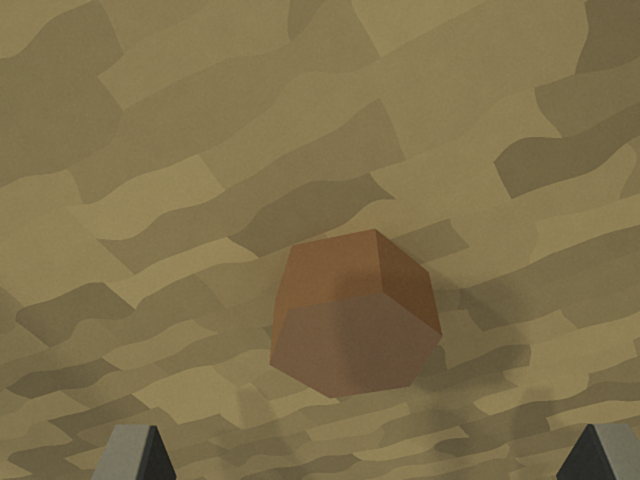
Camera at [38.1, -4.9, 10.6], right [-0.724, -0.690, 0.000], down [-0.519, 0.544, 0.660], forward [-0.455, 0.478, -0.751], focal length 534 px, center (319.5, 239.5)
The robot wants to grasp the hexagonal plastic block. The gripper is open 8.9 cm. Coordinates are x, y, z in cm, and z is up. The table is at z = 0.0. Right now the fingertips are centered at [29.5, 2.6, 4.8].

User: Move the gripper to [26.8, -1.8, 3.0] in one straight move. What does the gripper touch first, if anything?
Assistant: Nothing

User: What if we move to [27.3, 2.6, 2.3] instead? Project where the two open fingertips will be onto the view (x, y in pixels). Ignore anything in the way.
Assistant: [255, 391] and [578, 390]

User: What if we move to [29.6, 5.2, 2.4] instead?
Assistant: [131, 402] and [452, 401]
